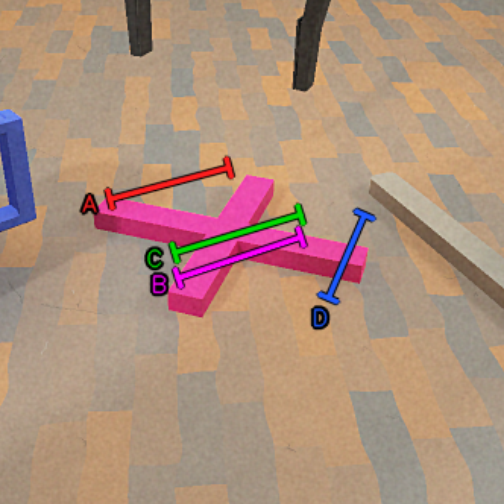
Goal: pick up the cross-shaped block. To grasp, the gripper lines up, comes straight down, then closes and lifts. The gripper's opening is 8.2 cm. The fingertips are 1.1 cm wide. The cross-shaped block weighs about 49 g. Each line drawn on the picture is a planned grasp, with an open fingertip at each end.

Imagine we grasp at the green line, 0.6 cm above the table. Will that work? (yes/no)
yes
